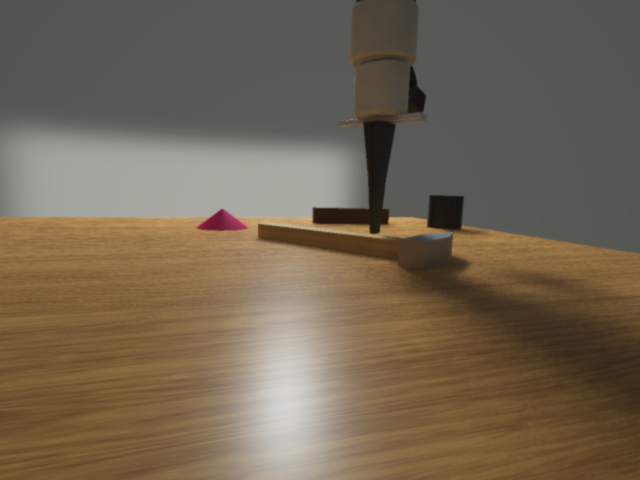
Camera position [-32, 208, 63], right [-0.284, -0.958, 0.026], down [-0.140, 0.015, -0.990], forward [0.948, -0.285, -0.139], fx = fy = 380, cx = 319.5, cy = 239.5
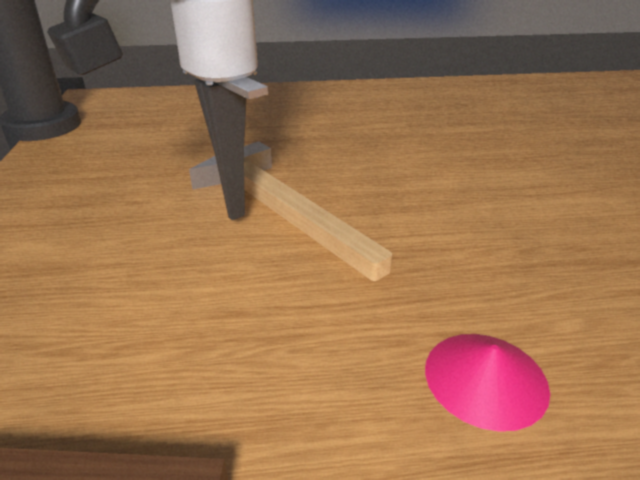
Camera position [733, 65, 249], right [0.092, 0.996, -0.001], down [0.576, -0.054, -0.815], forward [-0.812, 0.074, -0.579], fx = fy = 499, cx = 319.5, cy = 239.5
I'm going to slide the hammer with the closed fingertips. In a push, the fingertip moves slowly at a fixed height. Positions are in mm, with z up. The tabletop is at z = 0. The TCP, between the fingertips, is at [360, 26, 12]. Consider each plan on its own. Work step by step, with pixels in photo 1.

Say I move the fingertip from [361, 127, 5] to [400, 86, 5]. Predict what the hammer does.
Center of mass: [413, 247]
Path: [286, 241] to [314, 235]
Looking along the push, its line passes 135 mm left of the center of mass.
Pushing on the left turns it clockwise.
Answer: It slides, and turns clockwise by about 15° (seen from above).

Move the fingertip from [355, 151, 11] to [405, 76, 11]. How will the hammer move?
Center of mass: [413, 247]
Path: [265, 236] to [320, 230]
Looking along the push, its line passes 140 mm left of the center of mass.
Pushing on the left turns it clockwise.
Answer: It slides, and turns clockwise by about 20° (seen from above).

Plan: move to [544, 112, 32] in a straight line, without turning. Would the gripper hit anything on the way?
Path of the gripper's tip: [374, 233] to [272, 206]
Height above the table: 12 mm to 32 mm
Nothing is in the way.
Answer: No.

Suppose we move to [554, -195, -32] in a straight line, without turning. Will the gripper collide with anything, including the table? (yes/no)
Path of the gripper's tip: [374, 233] to [440, 243]
Height above the table: 12 mm to -32 mm
After 84 mm, a finger hits the table at [402, 236].
Answer: yes

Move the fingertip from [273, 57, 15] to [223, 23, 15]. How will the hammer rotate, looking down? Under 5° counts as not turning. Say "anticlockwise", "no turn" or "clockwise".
Center of mass: [413, 247]
Path: [383, 243] to [451, 251]
Looking along the push, its line passes 19 mm right of the center of mass.
Pushing on the right turns it counterclockwise.
Answer: anticlockwise

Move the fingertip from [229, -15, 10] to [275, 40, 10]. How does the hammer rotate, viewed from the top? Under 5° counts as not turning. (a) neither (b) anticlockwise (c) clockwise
Center of mass: [413, 247]
Path: [484, 255] to [399, 248]
Looking along the push, its line passes 1 mm left of the center of mass.
That leaves almost no lever to turn it.
Answer: a
